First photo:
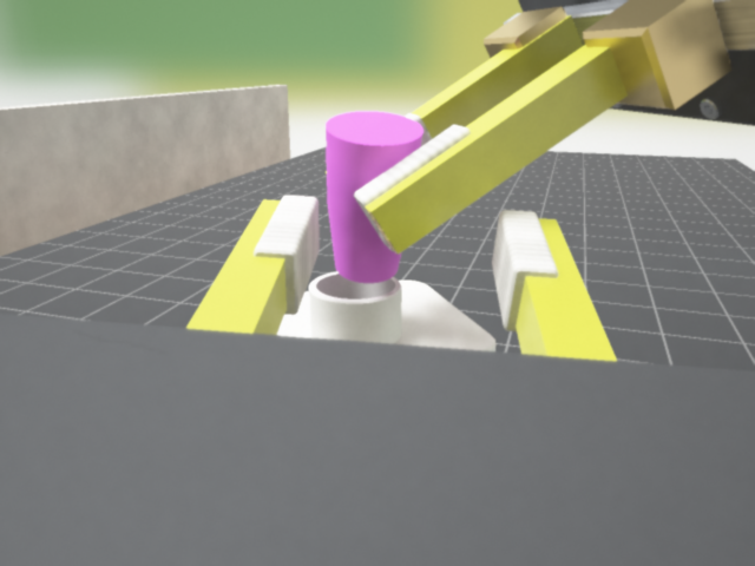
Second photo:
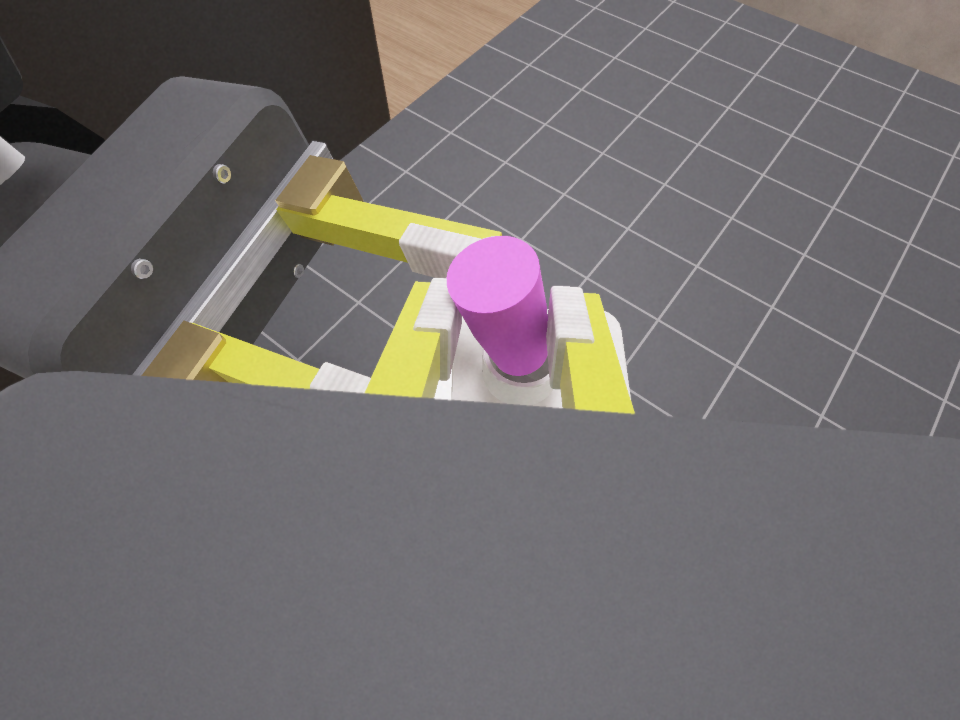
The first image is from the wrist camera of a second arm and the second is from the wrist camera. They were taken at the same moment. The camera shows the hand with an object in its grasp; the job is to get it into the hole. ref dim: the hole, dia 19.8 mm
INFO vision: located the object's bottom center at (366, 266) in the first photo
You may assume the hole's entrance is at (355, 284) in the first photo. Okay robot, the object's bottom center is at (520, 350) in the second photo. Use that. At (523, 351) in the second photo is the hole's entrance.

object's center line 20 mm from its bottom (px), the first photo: (370, 191)
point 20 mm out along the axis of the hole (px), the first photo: (354, 205)
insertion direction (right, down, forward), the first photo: [0.00, 0.93, 0.36]
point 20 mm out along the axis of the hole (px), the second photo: (528, 313)
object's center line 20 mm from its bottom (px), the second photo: (505, 310)
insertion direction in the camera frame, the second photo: [0.00, 0.46, 0.89]
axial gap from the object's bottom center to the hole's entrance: 4.9 mm
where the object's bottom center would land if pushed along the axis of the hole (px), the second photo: (519, 359)
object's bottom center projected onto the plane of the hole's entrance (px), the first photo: (366, 285)
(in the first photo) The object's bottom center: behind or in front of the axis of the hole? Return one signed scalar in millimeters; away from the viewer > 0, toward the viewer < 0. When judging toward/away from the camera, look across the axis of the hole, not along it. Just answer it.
-0.3
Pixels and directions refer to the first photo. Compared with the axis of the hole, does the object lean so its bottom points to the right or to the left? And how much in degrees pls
3° left
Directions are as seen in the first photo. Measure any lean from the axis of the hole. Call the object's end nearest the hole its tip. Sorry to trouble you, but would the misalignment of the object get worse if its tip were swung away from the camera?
Yes
